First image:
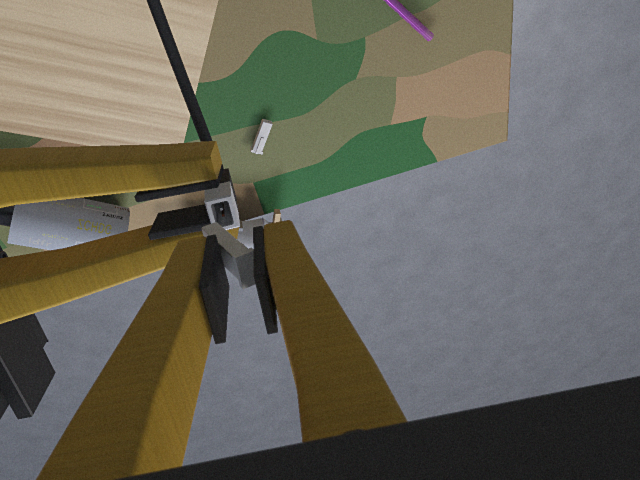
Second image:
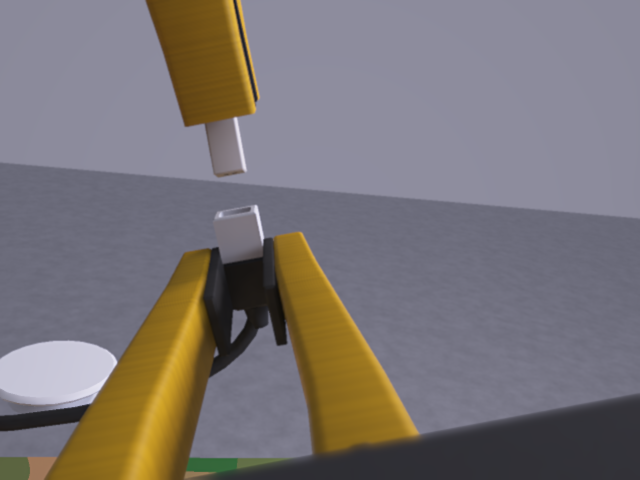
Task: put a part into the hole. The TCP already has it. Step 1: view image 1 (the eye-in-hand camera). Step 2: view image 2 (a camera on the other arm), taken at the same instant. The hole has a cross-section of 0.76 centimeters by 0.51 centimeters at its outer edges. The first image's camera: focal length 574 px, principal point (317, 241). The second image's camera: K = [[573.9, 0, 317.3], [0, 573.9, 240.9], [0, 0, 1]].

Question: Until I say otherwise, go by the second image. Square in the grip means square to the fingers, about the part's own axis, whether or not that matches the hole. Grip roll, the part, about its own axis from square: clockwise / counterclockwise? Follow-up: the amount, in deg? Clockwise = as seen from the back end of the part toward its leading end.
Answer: 0°
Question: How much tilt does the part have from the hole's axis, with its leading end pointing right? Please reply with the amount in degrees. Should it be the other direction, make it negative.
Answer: -2
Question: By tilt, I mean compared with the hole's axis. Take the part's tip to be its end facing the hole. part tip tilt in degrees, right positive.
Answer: -2
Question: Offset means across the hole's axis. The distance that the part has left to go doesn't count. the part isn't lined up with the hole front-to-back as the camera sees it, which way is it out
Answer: forward, toward the camera
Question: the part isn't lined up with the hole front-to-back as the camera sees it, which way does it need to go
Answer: back, away from the camera
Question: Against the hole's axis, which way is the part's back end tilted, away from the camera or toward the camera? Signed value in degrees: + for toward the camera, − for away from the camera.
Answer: -20
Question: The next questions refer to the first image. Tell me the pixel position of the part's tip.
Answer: (211, 235)
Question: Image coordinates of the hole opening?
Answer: (222, 214)
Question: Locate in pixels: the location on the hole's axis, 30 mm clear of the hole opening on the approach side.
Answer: (225, 265)
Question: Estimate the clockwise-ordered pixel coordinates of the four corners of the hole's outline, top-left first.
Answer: (210, 204), (227, 200), (234, 224), (217, 228)
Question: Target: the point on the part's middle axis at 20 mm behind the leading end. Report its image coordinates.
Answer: (240, 262)
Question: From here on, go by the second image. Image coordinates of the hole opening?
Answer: (235, 211)
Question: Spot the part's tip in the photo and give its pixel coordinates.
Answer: (230, 173)
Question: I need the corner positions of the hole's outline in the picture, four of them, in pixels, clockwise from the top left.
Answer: (220, 212), (251, 206), (250, 211), (218, 217)
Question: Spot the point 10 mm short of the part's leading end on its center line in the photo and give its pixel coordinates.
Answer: (222, 131)
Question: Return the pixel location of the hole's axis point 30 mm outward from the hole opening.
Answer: (207, 82)
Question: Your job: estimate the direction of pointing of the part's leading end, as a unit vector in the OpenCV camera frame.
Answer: [0.18, 0.98, -0.04]
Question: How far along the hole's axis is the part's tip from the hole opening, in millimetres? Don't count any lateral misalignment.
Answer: 9.7 mm
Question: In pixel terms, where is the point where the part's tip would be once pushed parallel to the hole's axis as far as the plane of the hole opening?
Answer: (239, 214)
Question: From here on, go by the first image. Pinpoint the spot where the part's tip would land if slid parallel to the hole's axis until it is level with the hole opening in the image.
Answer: (211, 221)
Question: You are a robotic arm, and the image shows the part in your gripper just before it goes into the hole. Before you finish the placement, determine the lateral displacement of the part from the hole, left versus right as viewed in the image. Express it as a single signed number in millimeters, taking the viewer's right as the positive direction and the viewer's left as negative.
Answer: -3.1 mm
